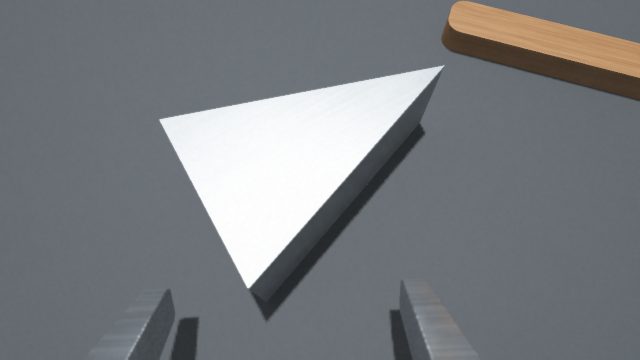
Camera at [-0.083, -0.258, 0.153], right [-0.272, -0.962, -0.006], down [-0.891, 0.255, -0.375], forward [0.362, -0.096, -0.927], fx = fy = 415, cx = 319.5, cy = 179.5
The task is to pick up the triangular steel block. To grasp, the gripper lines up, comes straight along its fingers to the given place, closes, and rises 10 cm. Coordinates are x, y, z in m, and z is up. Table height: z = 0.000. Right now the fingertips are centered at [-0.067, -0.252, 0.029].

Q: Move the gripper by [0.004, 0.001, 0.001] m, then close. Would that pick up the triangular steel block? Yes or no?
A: No

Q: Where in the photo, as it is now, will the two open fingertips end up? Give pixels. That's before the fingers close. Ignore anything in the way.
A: [165, 286] and [392, 278]
